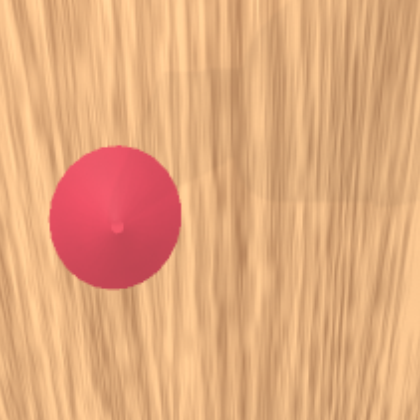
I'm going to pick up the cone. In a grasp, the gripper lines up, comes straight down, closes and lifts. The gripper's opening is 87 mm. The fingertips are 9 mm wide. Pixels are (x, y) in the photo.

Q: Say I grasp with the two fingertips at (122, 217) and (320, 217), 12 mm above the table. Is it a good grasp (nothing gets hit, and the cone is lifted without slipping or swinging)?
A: No
